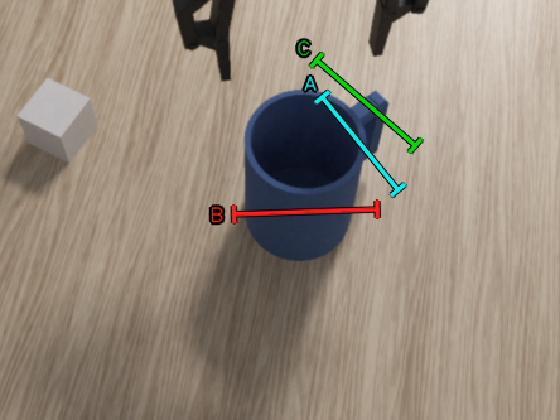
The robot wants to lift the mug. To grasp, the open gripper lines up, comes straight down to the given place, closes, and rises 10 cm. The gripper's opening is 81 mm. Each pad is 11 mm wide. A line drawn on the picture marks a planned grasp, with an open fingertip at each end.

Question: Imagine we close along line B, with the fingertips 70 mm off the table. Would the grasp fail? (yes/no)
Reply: yes
